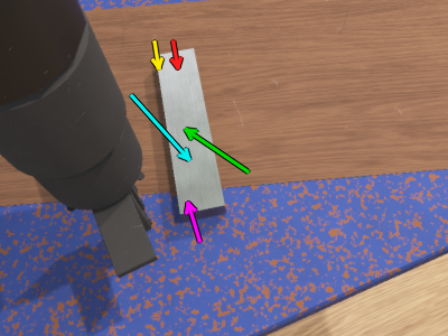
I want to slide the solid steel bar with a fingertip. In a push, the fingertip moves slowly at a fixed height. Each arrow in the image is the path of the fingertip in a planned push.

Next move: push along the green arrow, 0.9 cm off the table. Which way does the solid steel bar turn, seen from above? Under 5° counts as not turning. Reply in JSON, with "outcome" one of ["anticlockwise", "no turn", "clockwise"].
{"outcome": "clockwise"}
